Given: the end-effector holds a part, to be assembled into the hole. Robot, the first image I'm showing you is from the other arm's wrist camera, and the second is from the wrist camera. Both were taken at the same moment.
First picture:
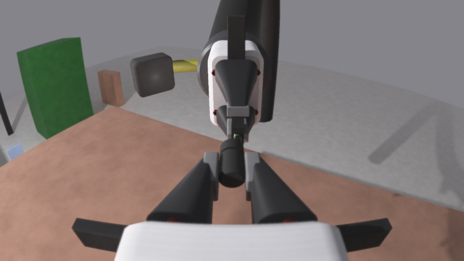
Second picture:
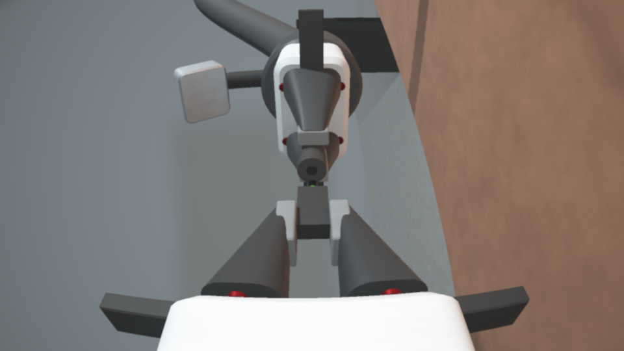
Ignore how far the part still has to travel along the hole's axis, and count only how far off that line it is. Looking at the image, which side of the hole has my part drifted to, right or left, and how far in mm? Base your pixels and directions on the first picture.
Right, 2.9 mm
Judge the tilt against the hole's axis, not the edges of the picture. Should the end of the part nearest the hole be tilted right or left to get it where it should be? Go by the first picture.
right
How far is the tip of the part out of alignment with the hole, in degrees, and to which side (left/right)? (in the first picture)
2 degrees, left
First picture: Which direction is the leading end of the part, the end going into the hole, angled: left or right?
left
